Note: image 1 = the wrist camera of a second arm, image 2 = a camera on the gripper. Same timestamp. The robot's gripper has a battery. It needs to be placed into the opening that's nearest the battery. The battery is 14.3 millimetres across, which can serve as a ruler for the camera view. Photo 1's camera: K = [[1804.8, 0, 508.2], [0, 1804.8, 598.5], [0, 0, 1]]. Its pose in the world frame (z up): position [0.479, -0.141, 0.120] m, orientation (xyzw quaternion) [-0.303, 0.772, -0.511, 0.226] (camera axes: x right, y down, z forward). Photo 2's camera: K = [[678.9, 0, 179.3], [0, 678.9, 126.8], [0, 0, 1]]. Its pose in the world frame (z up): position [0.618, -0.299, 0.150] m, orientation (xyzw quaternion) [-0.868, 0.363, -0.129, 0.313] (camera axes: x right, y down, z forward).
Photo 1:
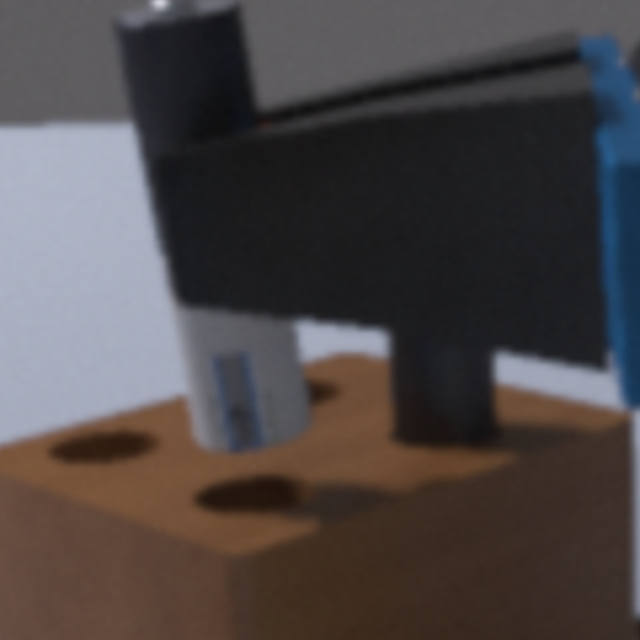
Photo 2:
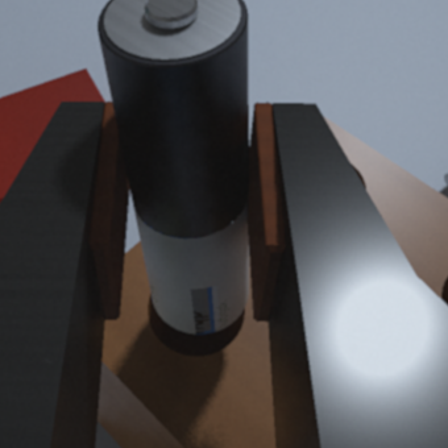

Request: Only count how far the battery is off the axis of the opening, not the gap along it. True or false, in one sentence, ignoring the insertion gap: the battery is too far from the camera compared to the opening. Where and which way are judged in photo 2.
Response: False, it is not too far from the camera.
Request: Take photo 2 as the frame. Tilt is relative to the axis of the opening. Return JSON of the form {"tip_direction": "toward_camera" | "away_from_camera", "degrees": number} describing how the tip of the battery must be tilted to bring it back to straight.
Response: {"tip_direction": "away_from_camera", "degrees": 4}
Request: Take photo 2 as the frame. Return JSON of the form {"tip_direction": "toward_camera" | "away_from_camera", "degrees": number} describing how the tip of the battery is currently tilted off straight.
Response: {"tip_direction": "toward_camera", "degrees": 4}
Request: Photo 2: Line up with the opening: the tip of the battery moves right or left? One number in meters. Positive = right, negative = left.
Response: -0.0005
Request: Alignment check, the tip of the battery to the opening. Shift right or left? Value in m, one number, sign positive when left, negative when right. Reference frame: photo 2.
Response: 0.0005
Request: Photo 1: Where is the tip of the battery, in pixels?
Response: [255, 432]
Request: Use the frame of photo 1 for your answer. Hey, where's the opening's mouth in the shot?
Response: [255, 494]
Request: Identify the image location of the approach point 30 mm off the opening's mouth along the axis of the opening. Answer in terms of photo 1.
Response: [231, 252]
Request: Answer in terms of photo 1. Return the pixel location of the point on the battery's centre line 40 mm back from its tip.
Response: [193, 101]
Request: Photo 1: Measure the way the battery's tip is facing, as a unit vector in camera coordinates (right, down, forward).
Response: [0.11, 0.89, 0.44]
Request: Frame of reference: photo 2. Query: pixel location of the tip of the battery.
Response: [200, 290]
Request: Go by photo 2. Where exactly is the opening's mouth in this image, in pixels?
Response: [196, 308]
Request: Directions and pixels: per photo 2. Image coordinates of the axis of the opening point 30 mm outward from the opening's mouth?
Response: [199, 202]
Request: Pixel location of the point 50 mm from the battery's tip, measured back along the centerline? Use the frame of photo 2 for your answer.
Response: [172, 14]
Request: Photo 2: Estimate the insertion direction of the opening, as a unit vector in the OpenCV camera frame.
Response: [0.00, 0.64, 0.77]
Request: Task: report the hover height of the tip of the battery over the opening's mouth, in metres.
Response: 0.0079 m
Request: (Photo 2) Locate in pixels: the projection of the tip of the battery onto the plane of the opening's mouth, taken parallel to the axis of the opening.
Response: [199, 312]
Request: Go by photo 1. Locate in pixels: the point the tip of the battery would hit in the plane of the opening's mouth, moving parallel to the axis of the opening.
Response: [261, 493]
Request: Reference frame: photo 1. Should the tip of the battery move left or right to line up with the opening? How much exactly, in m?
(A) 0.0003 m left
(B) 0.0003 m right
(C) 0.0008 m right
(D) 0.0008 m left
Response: D
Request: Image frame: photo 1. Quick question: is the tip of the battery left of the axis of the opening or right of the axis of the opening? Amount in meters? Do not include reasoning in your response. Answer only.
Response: Right, 0.0008 m
